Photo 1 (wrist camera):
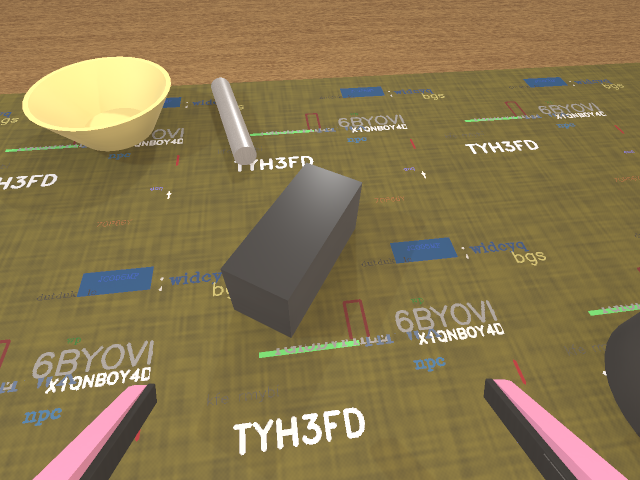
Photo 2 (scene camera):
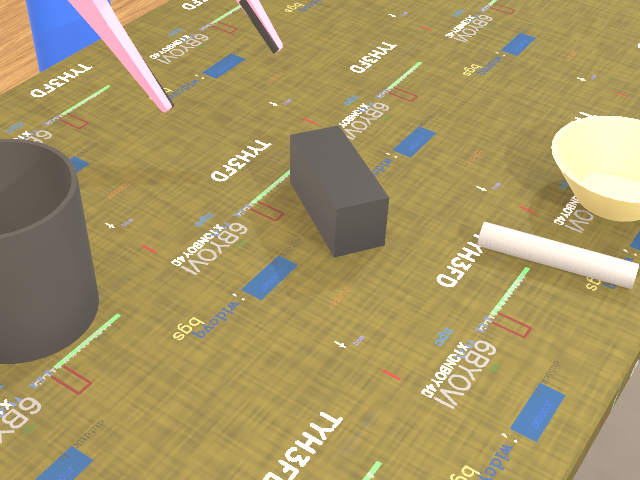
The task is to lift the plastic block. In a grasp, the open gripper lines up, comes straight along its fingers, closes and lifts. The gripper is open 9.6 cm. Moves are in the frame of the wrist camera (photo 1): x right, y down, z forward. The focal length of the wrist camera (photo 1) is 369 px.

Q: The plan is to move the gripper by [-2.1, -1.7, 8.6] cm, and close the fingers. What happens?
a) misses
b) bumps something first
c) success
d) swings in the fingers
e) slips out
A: c
